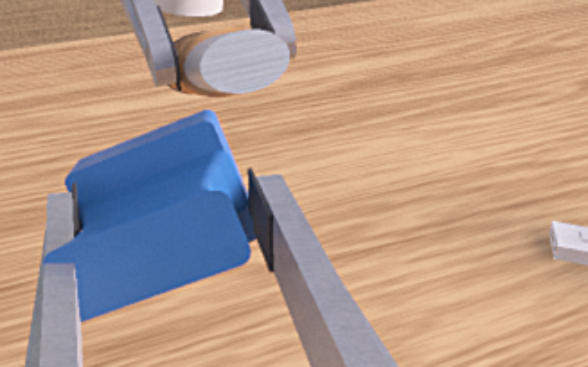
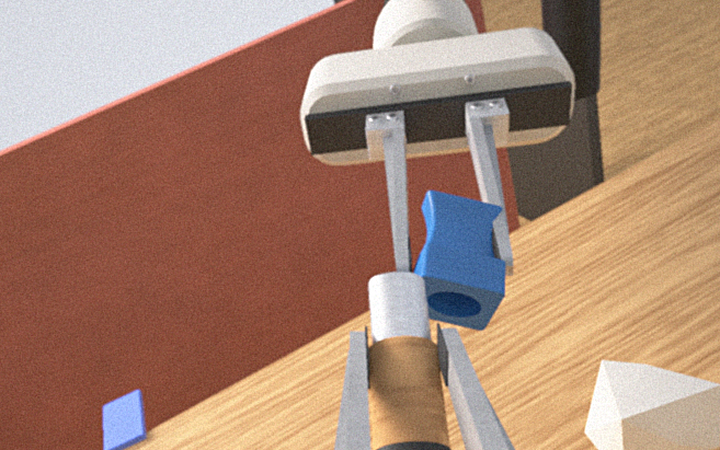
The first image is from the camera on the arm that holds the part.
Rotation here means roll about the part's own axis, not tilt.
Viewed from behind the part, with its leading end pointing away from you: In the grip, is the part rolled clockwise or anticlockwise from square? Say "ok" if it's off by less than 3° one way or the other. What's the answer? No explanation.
anticlockwise
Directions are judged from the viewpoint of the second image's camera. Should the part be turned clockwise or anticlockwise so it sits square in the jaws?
anticlockwise
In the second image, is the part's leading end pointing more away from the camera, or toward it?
toward
